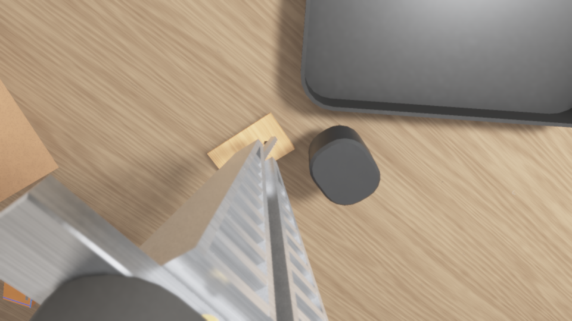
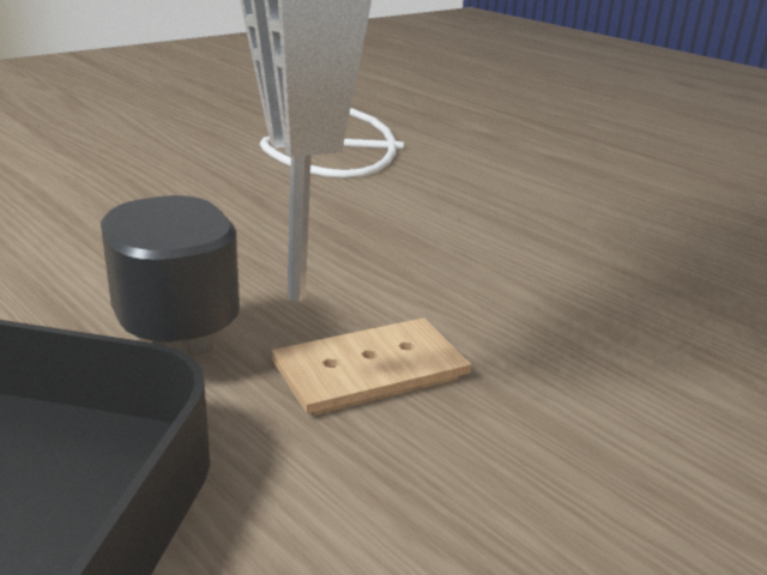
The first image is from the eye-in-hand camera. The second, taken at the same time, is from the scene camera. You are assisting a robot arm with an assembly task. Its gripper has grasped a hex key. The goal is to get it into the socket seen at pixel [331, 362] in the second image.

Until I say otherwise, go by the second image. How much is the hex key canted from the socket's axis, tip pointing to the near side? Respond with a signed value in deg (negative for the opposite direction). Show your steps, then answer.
Tip at [296, 297]
30 mm back along its center line: [299, 210]
If it were straight, that would be at [296, 203]
The difference has a component of 5.9 px to the near side
At about 1.4 px/mm, that's 5.9 / 1.4 = 4.2 mm
Its back end leans asin(4.2 / 30) = 8° that way, so its tip points to the far side
Answer: -8
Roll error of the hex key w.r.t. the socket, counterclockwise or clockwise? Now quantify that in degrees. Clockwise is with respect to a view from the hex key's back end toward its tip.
Can't tell exactly from this view: probably between 6° clockwise and 25° counterclockwise. A closer look or another angle would help.
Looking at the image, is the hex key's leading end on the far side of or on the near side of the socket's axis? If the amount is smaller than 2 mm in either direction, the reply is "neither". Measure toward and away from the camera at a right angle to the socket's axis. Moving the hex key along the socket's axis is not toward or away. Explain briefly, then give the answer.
The second image: tip at [296, 297], socket at [331, 362]
The first image: tip at [273, 139], socket at [266, 144]
Let g be the gap along the axis, d the offset away from the second image's camera, and s the offset to the right in the second image
s ≈ -11.0 mm
In the second image it looks 19.2 mm out along the axis: 0.83 g + 0.56 d + 0.01 s = 19.2
In the first image it looks -4.0 mm out along the axis: 0.36 g + 0.82 d + 0.44 s = -4.0
Solving: g = 32.1 mm, d = -13.1 mm
Answer: Near side
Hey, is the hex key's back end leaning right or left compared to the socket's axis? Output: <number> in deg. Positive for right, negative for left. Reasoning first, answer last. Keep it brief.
Tip at [296, 297]
30 mm back along its center line: [299, 210]
If it were straight, that would be at [296, 203]
The difference has a component of 3.5 px right
At about 3.64 px/mm, that's 3.5 / 3.64 = 1.0 mm
Its back end leans asin(1.0 / 30) = 2° that way, so its tip points left
Answer: 2
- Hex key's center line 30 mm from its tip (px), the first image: [265, 150]
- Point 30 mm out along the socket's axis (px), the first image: [262, 159]
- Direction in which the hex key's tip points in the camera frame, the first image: [0.11, -0.25, 0.96]
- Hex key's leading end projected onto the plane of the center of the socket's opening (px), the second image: [296, 385]
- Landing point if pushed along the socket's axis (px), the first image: [277, 125]
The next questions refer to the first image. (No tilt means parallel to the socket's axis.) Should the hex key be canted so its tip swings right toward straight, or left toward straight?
Left
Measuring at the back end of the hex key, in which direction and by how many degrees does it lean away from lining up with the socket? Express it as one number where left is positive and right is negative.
+5°
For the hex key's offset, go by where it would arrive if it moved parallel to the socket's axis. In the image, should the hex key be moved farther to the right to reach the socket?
No
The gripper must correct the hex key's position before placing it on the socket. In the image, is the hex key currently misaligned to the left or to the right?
To the right
